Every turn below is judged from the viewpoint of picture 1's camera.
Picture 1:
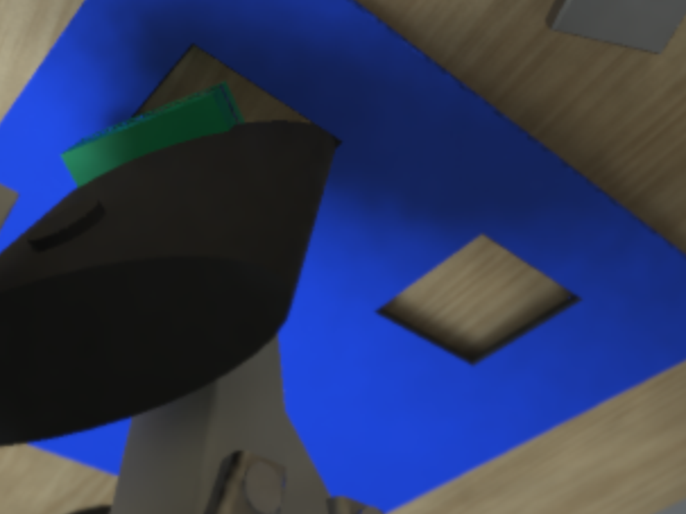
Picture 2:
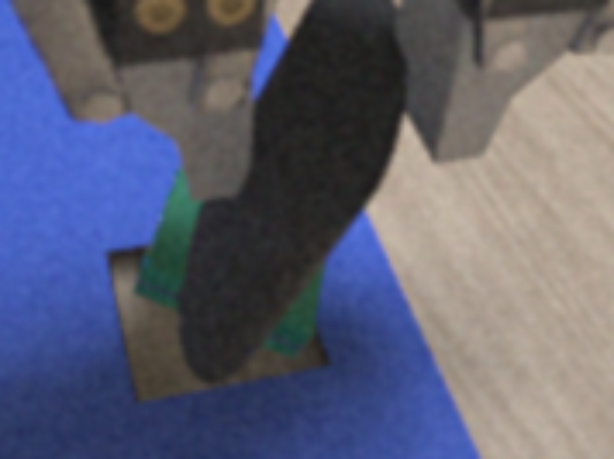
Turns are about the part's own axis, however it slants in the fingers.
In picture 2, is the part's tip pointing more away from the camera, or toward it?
away
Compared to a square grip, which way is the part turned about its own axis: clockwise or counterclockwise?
clockwise
